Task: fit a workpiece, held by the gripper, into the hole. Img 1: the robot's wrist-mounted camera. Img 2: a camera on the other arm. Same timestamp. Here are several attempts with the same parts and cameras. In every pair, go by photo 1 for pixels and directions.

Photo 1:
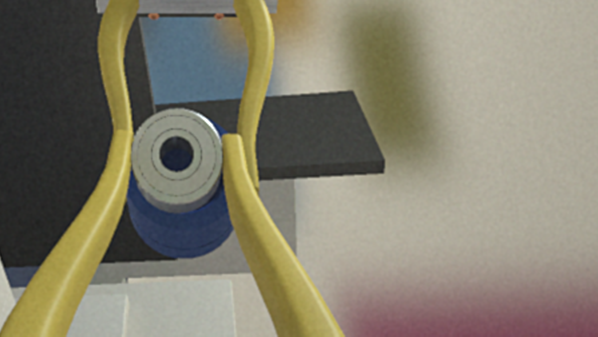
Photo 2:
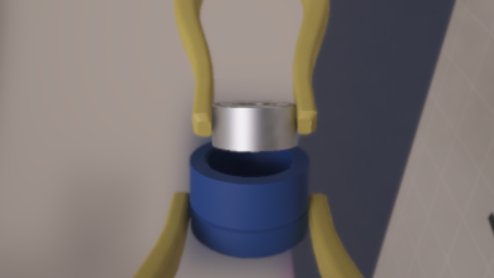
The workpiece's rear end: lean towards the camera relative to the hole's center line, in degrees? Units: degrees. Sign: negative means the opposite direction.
+12.5

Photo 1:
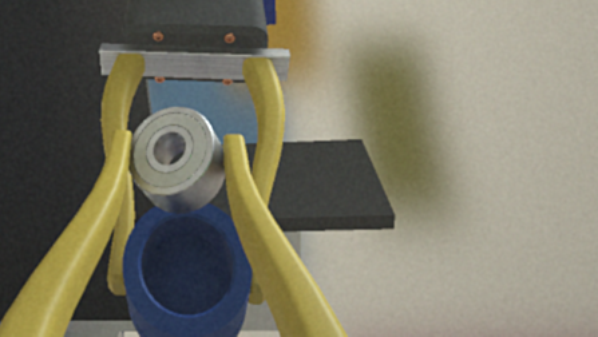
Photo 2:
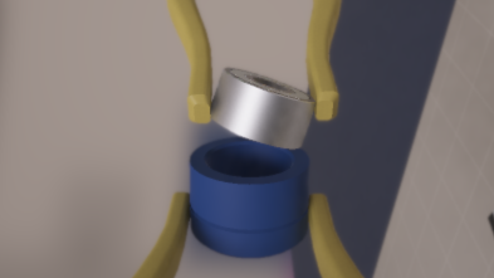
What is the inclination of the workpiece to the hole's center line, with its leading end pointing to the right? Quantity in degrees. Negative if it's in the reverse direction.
+18.7
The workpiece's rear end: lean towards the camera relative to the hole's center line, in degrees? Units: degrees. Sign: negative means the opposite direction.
+5.0

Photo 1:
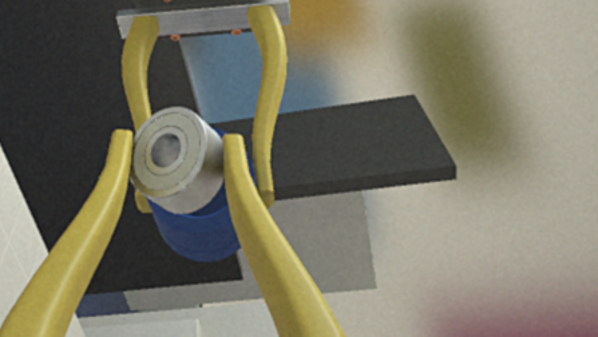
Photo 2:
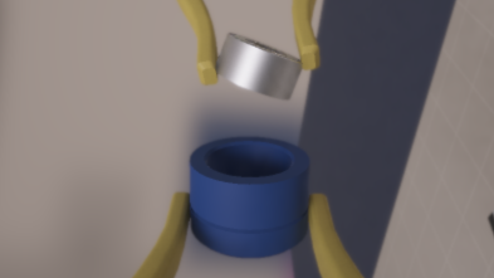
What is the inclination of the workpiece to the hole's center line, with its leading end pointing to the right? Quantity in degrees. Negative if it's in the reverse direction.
+21.5

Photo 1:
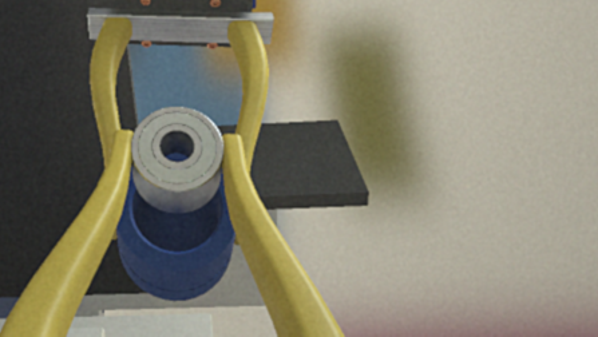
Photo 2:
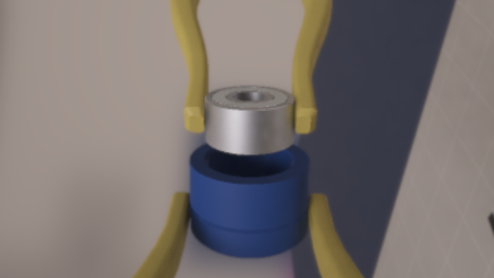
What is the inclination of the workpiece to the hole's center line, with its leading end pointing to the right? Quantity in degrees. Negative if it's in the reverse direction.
0.0
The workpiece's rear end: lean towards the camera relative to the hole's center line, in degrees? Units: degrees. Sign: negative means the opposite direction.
+0.3
